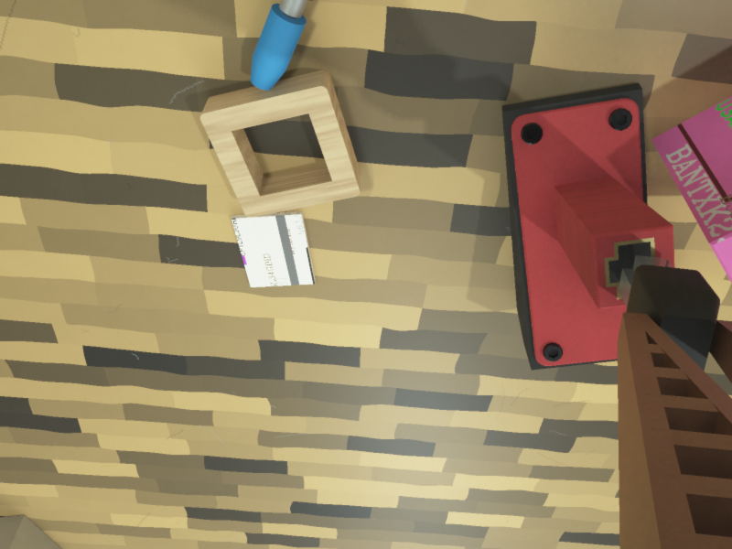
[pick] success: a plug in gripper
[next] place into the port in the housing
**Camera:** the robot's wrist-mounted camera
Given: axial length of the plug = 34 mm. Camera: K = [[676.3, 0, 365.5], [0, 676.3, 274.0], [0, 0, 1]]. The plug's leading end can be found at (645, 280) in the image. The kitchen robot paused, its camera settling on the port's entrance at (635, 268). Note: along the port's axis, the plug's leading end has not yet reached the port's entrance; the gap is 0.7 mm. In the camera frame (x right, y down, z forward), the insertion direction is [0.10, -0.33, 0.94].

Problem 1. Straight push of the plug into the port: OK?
Not yet. Tilt the plug's back end 5° right, pivoting on its tip. Turn it 13° counterclockwise, as seen from its back end. Move the plug 2.4 mm left and 2.5 mm up in the image. Then slide it straight in.
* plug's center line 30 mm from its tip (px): (676, 339)
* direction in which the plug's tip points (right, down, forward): [0.19, -0.35, 0.92]
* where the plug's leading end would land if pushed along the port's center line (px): (645, 279)
